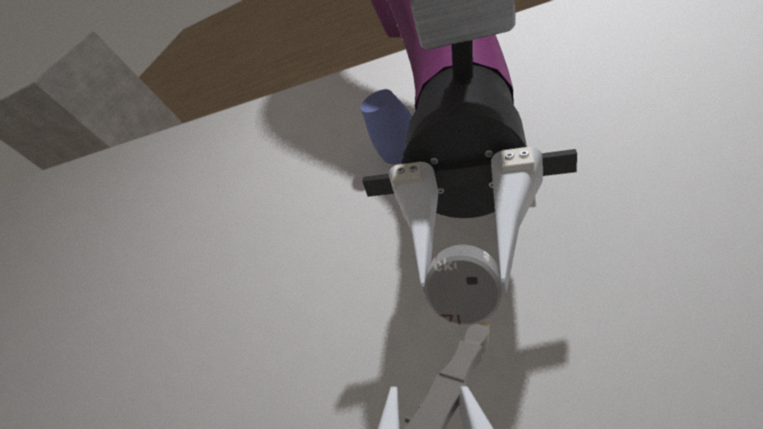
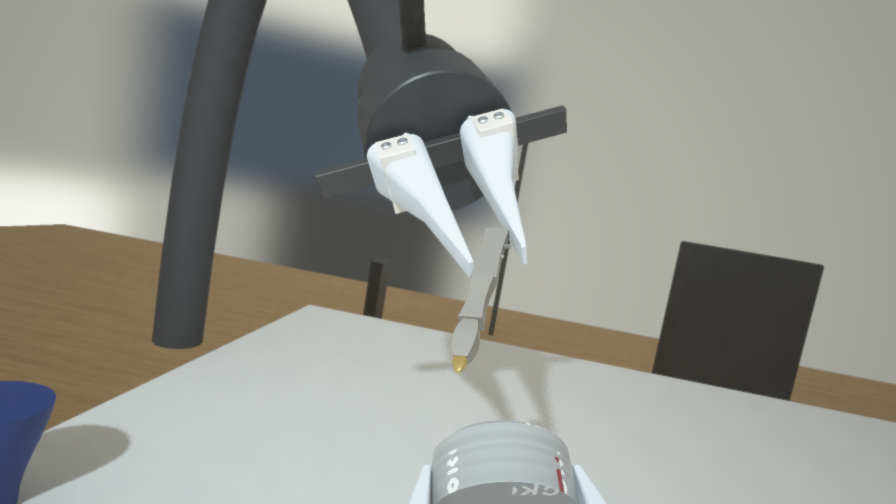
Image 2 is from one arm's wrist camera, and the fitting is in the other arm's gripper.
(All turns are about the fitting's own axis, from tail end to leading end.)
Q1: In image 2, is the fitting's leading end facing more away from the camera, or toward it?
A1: toward
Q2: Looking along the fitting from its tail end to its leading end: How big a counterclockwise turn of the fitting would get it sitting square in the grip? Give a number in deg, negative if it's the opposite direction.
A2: 0
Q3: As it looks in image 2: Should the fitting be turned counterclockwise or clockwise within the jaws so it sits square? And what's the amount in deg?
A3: 0 degrees
